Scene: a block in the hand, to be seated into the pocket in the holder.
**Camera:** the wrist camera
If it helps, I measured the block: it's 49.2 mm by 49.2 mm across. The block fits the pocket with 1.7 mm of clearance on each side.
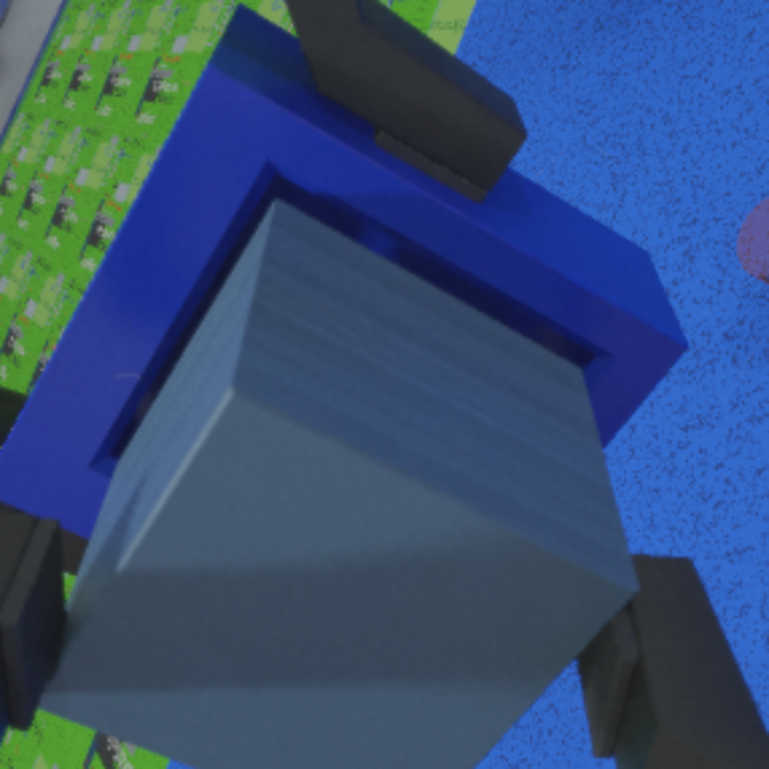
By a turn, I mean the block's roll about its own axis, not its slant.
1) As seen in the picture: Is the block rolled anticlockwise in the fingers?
No
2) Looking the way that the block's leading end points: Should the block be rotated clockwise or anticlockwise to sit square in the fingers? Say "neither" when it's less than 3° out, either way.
Anticlockwise
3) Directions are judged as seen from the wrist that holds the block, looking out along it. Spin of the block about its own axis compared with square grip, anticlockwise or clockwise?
Clockwise
